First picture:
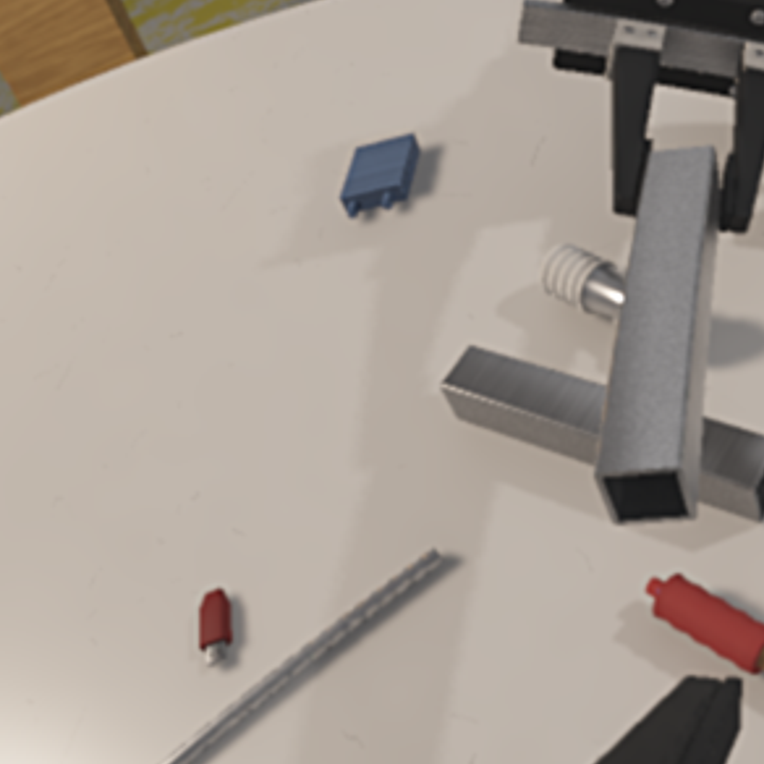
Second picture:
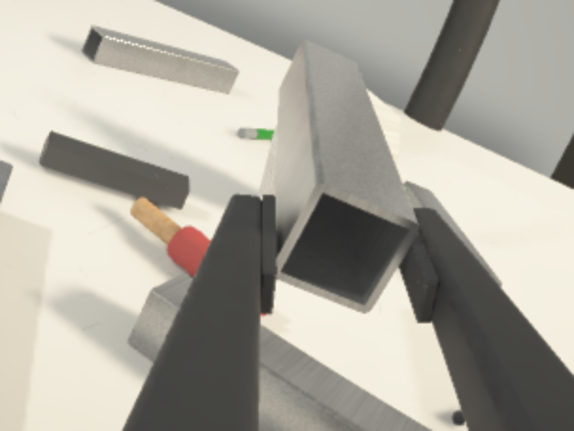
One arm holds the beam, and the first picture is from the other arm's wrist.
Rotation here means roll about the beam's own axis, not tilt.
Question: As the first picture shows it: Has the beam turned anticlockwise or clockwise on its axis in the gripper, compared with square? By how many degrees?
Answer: anticlockwise, 19.5°

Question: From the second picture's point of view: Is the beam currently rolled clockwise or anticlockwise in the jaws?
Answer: clockwise

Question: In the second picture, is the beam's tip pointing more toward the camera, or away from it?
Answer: away
